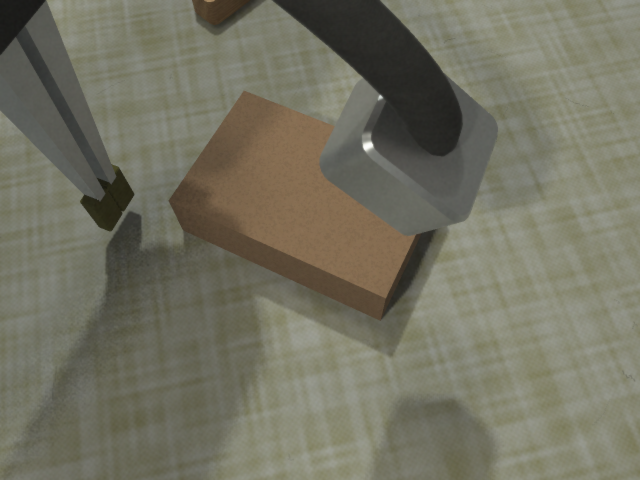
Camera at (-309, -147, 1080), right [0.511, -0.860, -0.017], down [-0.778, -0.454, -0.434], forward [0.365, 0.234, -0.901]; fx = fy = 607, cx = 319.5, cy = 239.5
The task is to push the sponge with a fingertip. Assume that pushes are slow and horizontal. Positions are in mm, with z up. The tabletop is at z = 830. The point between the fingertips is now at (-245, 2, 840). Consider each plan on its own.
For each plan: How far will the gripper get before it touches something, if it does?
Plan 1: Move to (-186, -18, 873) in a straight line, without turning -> All the way
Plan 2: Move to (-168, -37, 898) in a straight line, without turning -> All the way
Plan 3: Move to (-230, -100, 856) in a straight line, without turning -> About 25 mm
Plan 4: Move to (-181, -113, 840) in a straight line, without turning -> About 27 mm
